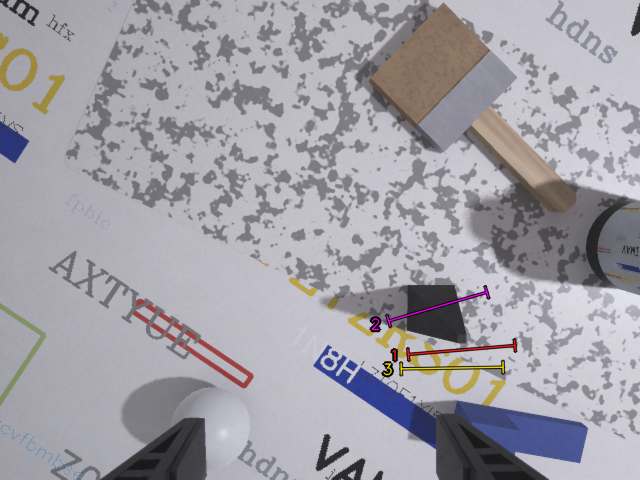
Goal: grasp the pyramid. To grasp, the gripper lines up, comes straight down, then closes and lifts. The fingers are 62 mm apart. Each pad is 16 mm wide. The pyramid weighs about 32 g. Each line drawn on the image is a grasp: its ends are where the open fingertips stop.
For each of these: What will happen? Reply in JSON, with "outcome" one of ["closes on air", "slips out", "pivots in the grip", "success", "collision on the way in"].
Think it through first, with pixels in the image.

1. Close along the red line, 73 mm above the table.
Open fingertips: (408, 354) and (514, 345)
Way in: clear.
The fingers overlap it by 8 mm from their tips.
Width at the pads: 7 mm
Once gripped, the pads press on it about 10° from head-on.
Weight: about 32 g
Center of mass: (438, 315), 3 mm horizontally from the middle of where it's gripped
The pads can hold that.
Answer: {"outcome": "success"}
